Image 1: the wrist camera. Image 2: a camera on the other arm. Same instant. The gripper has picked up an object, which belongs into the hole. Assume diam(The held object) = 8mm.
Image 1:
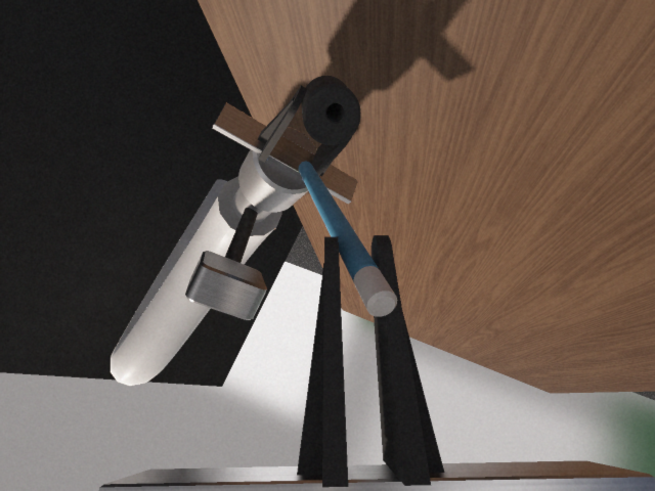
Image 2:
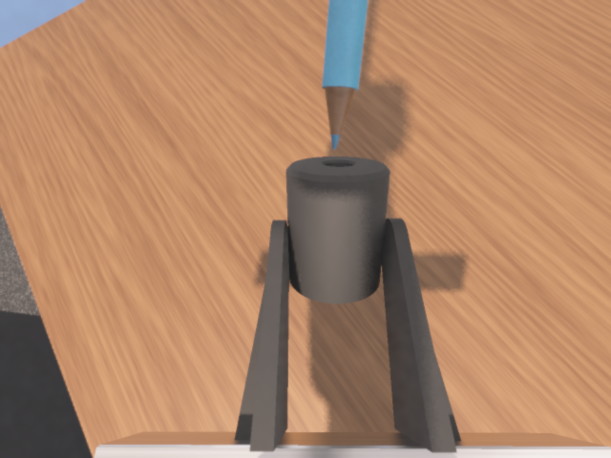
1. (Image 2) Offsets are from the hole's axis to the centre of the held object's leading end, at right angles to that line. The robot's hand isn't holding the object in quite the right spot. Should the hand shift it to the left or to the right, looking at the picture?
It should shift it to the right.

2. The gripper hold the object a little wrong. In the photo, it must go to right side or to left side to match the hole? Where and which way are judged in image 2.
Right side

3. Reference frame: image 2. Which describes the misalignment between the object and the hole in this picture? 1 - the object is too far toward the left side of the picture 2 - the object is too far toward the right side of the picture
1

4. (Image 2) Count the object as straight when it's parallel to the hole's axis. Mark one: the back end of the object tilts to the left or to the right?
right

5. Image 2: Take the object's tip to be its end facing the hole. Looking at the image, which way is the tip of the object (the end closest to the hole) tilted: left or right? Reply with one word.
left

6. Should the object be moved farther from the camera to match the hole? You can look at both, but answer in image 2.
Yes

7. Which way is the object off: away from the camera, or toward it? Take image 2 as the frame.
toward

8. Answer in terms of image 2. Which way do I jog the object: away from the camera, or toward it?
away

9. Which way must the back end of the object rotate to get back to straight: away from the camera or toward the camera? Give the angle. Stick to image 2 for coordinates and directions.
Toward the camera, 7°

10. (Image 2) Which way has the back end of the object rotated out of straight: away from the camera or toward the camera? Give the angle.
Away from the camera, 7°

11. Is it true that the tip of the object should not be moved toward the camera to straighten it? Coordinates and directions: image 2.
Yes
